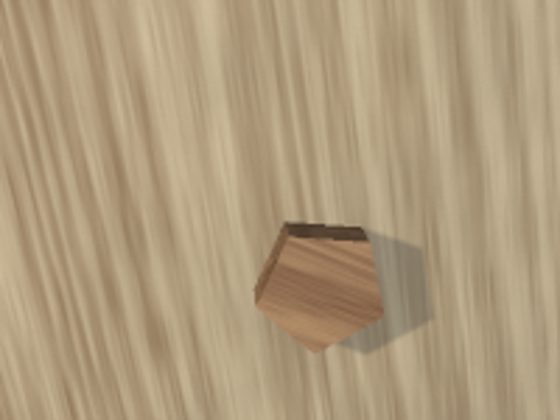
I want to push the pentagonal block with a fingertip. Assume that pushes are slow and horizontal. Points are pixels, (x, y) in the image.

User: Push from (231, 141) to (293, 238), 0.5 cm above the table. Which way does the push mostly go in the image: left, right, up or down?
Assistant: down

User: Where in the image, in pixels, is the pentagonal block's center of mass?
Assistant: (319, 283)

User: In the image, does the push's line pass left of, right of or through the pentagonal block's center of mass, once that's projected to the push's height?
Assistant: Through it

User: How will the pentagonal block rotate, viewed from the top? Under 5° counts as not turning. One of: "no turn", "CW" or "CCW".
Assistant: no turn
